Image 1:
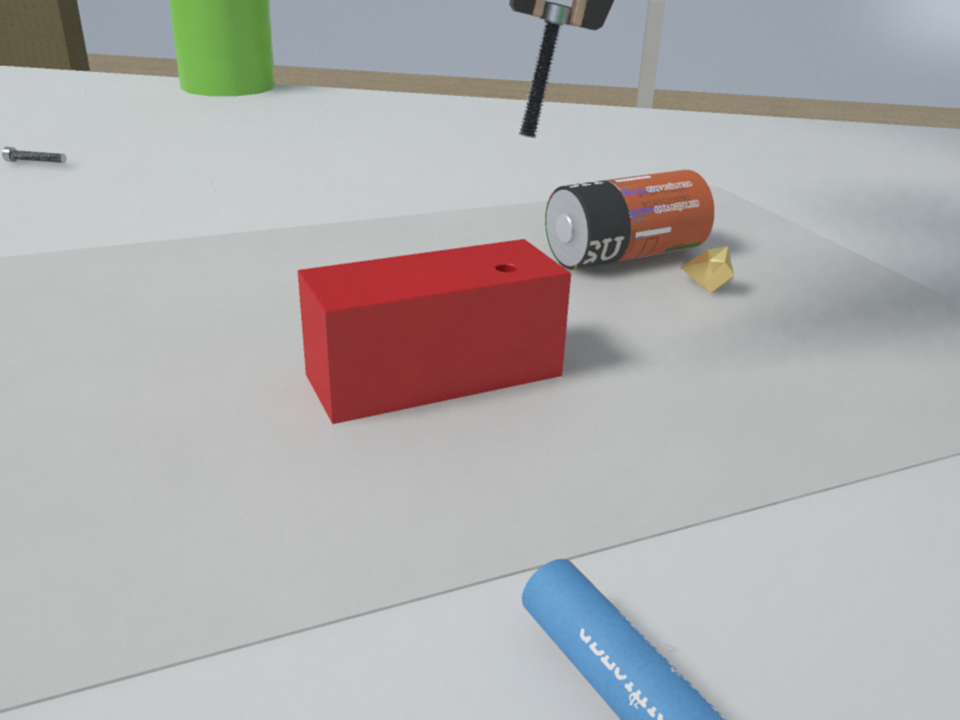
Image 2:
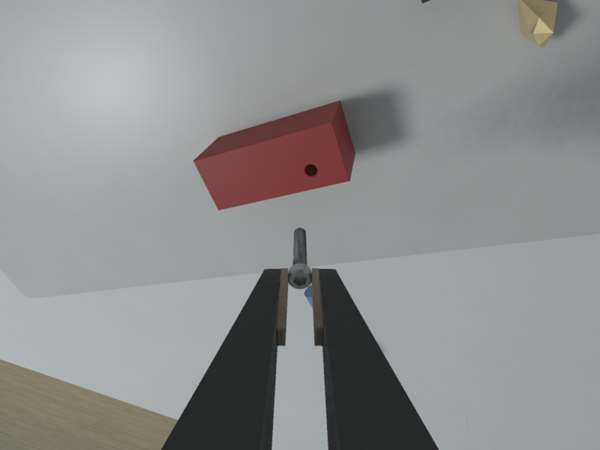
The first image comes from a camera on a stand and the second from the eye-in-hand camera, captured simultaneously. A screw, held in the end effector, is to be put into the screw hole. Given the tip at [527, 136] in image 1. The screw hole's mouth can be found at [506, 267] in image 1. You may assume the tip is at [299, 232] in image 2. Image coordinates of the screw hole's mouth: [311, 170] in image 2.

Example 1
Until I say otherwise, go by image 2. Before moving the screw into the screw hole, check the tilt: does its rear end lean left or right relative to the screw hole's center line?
right
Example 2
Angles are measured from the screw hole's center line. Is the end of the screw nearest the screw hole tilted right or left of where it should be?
left
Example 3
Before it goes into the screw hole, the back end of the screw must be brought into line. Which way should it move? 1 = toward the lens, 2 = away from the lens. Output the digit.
2
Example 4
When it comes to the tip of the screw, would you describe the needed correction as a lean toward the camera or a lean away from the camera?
Toward
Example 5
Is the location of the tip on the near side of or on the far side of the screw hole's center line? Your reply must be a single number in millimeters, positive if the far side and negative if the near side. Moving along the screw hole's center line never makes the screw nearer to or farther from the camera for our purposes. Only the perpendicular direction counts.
6.9
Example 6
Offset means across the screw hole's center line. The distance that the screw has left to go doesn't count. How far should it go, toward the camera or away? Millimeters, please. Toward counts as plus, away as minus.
+6.9 mm
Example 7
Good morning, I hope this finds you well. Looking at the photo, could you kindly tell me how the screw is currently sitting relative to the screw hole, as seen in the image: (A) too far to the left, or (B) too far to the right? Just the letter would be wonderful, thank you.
B
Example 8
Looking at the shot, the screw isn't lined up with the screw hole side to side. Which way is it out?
Right
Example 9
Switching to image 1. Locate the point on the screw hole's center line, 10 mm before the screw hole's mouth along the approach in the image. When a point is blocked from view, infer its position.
[507, 235]
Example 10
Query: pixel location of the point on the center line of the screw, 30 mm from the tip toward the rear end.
[555, 14]
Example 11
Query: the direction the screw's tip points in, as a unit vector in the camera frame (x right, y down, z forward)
[-0.21, 0.91, 0.36]
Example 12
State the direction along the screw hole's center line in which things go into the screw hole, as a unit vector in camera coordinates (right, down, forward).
[-0.03, 0.87, 0.48]
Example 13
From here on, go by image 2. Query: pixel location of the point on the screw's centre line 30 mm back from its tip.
[299, 276]
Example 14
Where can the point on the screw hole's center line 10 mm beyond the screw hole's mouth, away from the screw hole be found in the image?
[307, 179]
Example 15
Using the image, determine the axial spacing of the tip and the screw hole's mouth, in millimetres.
40.4 mm
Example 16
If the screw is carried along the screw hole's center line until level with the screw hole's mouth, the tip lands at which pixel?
[316, 186]
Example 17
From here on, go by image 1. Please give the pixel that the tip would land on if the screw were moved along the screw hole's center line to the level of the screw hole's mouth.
[518, 278]
